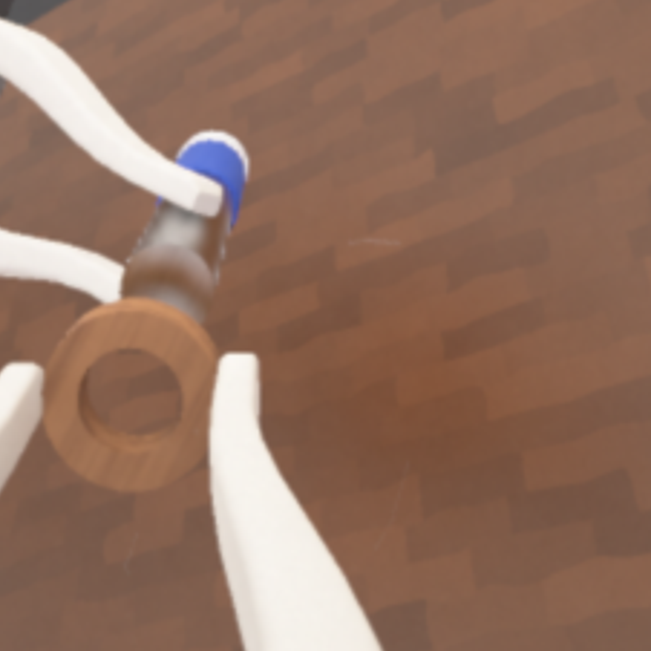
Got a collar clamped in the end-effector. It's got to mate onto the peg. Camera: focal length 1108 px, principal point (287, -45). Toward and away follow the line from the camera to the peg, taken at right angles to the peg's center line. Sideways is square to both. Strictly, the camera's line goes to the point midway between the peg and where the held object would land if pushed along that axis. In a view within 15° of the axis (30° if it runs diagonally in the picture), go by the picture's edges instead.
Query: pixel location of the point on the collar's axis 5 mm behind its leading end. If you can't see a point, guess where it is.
(131, 398)

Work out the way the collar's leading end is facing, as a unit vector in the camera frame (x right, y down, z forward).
[0.05, -0.01, 1.00]

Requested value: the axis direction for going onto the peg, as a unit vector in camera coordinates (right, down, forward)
[0.01, -0.01, 1.00]

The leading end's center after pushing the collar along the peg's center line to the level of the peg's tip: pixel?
(145, 363)

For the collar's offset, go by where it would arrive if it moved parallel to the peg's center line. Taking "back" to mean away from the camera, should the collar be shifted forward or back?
forward

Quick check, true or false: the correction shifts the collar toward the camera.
True

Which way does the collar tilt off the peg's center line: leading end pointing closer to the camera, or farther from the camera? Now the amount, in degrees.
1° closer

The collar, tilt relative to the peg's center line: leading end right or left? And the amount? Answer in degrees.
2° right
